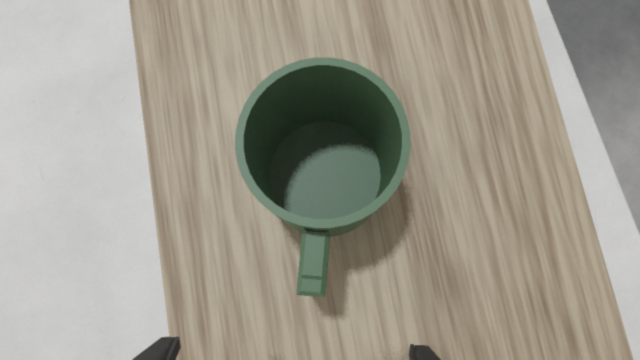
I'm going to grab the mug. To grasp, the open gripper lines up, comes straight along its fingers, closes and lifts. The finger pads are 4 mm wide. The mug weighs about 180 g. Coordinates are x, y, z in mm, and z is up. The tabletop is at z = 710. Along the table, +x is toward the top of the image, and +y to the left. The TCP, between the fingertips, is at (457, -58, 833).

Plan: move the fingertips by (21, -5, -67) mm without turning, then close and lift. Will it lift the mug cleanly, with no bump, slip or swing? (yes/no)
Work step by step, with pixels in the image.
Open fingertips: (243, 264) and (391, 268)
Their height above the table: 56 mm
Way in: clear.
The fingers overlap it by 18 mm from their tips.
Width at the pads: 11 mm
Once gripped, the pads press on it head-on.
Weight: about 180 g
Center of mass: (323, 175)
The pads can hold that.
Answer: yes

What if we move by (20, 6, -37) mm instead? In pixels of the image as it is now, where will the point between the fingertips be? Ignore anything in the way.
(285, 270)

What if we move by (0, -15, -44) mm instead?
(341, 322)
